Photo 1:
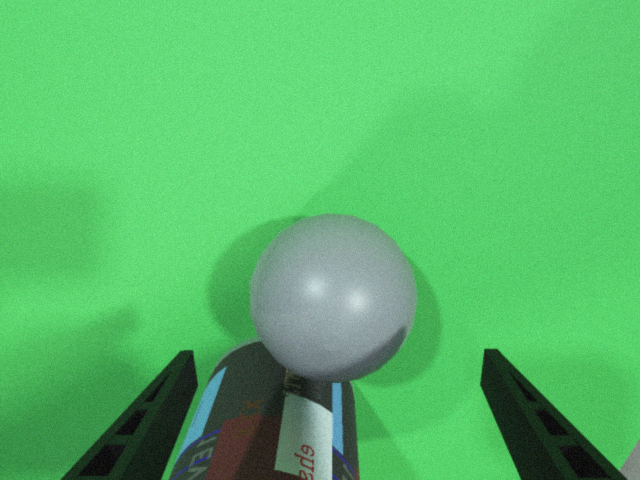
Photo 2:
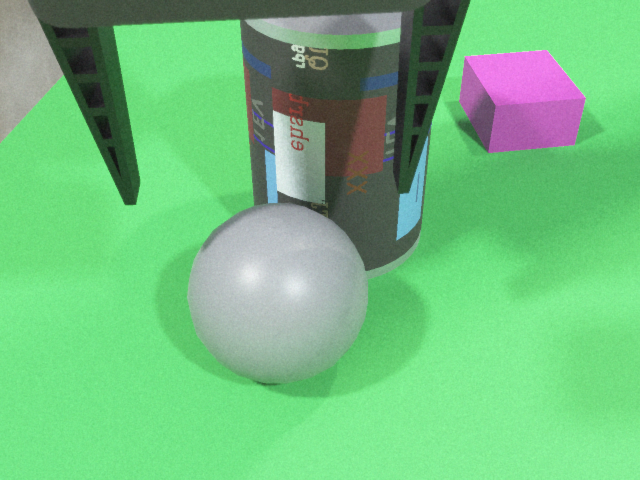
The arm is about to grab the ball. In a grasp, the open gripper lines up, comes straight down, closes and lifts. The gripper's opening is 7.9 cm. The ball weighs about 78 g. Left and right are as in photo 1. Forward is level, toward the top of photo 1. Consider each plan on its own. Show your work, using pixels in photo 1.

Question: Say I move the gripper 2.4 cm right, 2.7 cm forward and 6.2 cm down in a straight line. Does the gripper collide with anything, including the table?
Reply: Path of the gripper's tip: (337, 367) to (398, 210)
Height above the table: 8.0 cm to 1.7 cm
After 3.9 cm, a finger hits the ball at (259, 286).
Answer: Yes

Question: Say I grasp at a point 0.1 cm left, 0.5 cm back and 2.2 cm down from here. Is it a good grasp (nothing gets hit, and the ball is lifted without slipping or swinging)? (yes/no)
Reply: Open fingertips: (214, 337) and (456, 336)
Their height above the table: 5.7 cm
Way in: clear.
The fingers overlap it by 0.5 cm from their tips.
They meet a corner or a slope.
That's too steep for friction to hold.
Answer: no

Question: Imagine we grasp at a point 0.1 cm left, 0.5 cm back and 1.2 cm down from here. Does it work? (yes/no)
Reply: Open fingertips: (204, 356) and (462, 354)
Their height above the table: 6.7 cm
Way in: clear.
Between the pads: nothing. They close 0.5 cm short of it.
Answer: no

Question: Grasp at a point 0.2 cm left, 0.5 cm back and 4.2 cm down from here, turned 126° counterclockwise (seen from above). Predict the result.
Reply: Open fingertips: (261, 226) and (390, 377)
Their height above the table: 3.7 cm
Way in: clear.
The fingers overlap it by 2.6 cm from their tips.
Width at the pads: 6.1 cm
Once gripped, the pads press on it about 10° from head-on.
Weight: about 78 g
Center of mass: (332, 295), 0.2 cm horizontally from the middle of where it's gripped
The pads can hold that.
Answer: It's held firmly, and lifts cleanly.

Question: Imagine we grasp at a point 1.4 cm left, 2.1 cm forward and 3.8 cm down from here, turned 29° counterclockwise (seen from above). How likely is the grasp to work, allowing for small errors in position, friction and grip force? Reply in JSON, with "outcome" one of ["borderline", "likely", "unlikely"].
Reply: Open fingertips: (203, 295) and (401, 189)
Their height above the table: 4.1 cm
Way in: clear.
The fingers overlap it by 1.2 cm from their tips.
They meet a corner or a slope.
That's too steep for friction to hold.
Answer: {"outcome": "unlikely"}
